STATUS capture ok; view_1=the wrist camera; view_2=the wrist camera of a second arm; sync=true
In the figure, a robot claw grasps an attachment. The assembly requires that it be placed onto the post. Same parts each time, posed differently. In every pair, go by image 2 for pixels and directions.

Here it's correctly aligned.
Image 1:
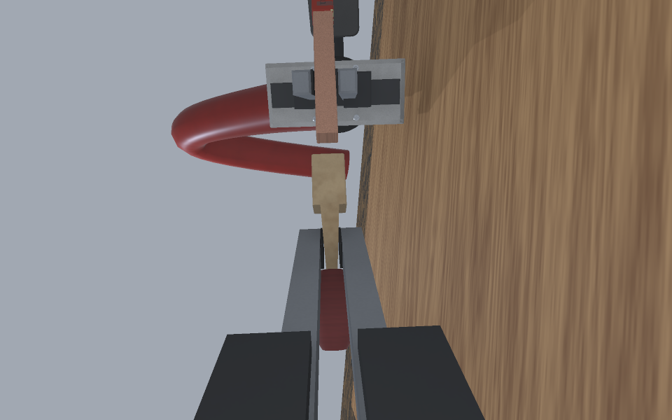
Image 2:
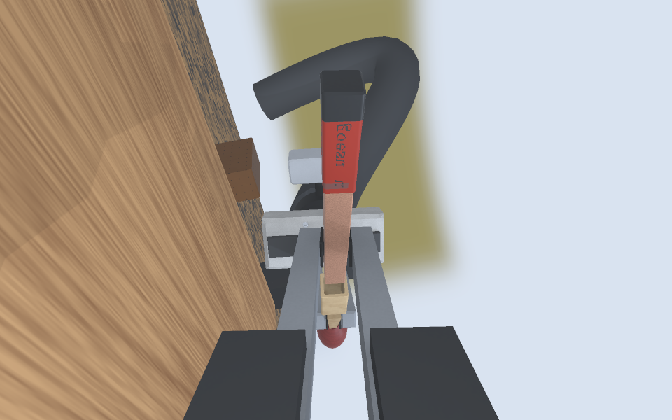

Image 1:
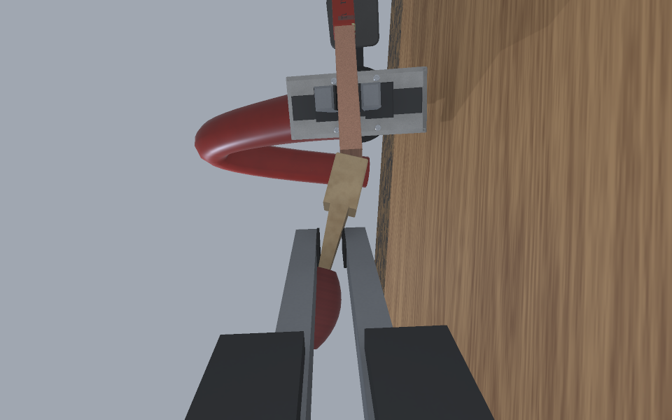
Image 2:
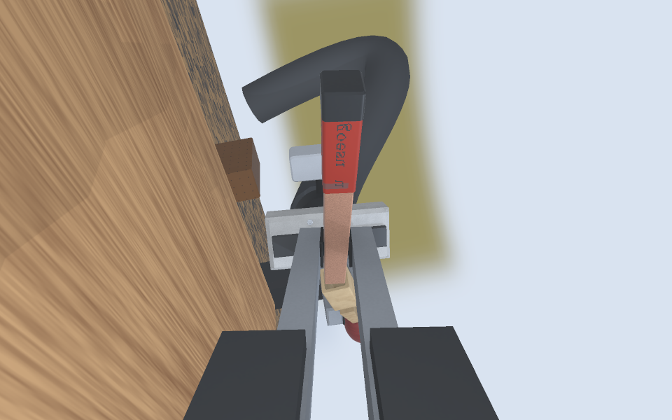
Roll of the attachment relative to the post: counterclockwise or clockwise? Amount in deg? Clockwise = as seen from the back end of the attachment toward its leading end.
3° clockwise
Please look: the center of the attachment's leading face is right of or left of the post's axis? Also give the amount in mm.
0 mm

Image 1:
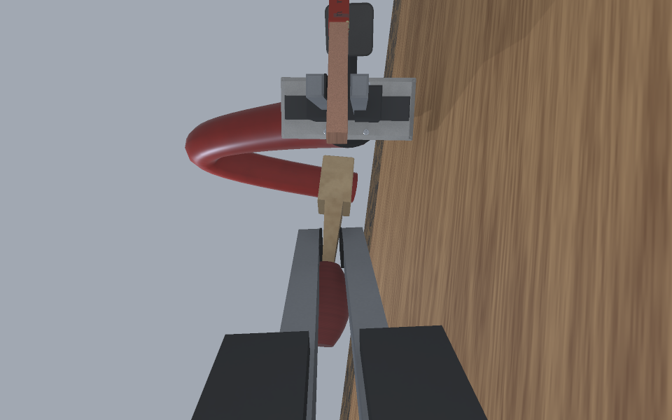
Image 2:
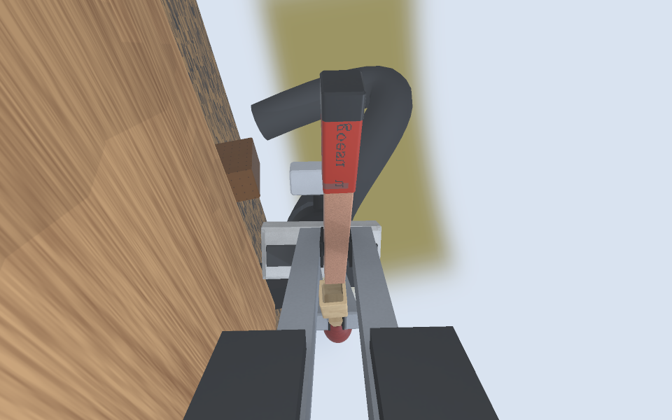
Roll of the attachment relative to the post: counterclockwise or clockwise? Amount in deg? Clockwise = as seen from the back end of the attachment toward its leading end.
0°
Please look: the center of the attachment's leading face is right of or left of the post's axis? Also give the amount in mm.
1 mm left

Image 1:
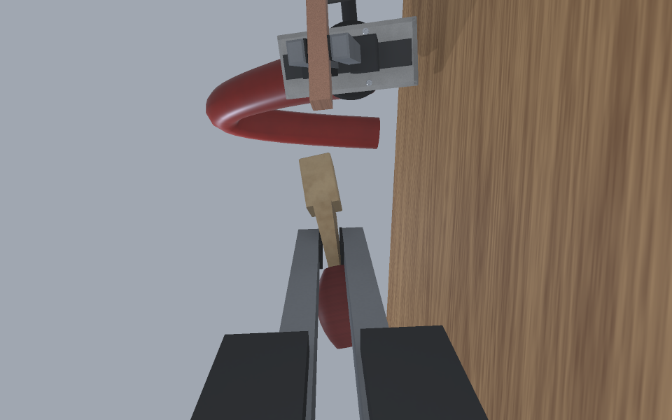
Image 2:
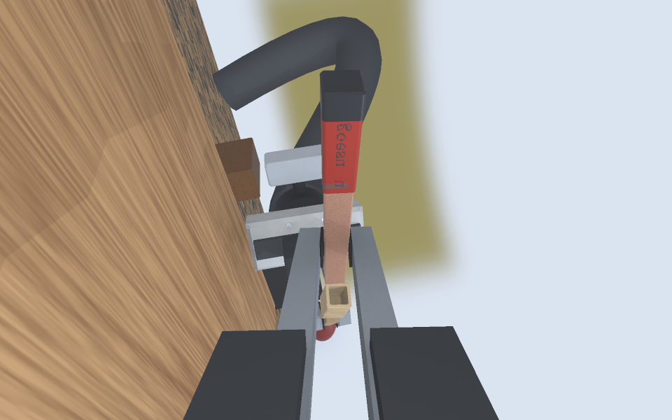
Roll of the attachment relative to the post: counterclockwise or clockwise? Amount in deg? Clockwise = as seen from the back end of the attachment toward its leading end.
1° clockwise
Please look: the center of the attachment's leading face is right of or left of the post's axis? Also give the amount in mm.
3 mm right

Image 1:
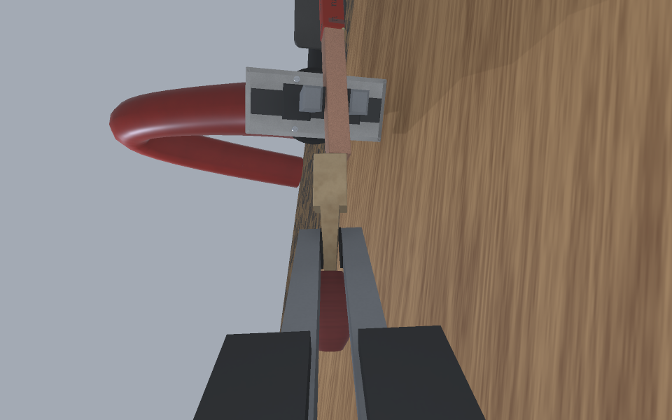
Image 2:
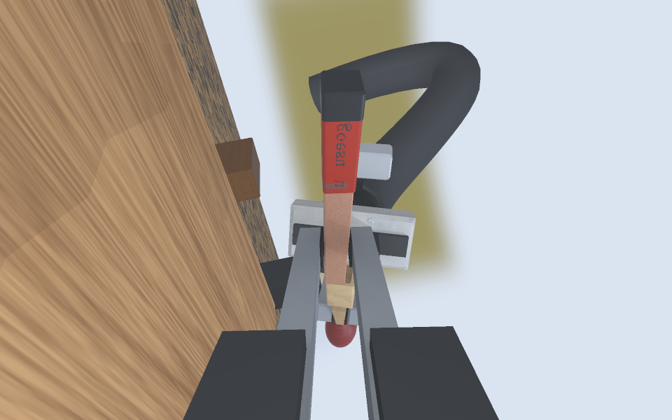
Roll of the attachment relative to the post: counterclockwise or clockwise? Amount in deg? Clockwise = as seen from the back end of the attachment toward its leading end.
13° counterclockwise
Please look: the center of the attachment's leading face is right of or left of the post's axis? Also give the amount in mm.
4 mm right

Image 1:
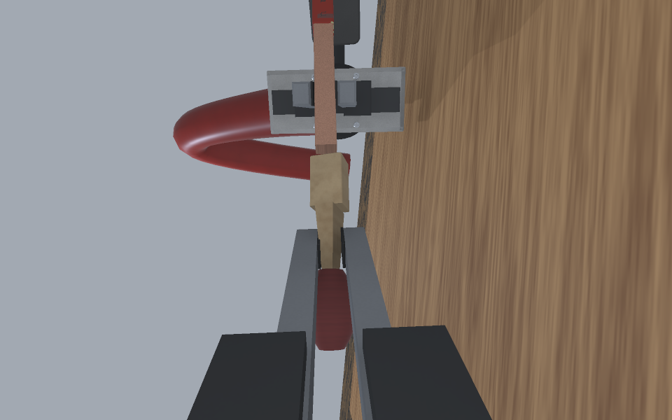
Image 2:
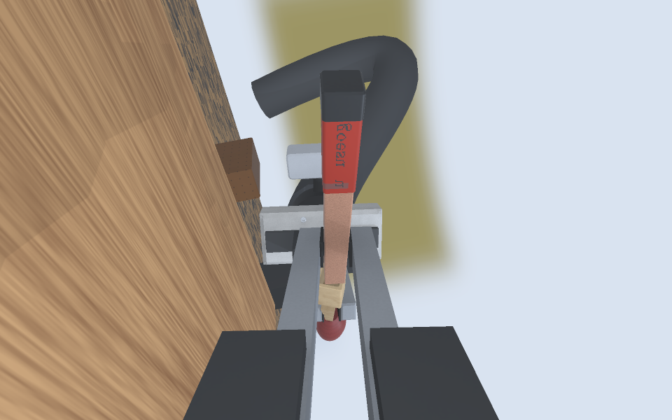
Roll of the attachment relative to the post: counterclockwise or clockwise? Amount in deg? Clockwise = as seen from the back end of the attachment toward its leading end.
15° counterclockwise
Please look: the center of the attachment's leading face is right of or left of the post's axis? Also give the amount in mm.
2 mm left
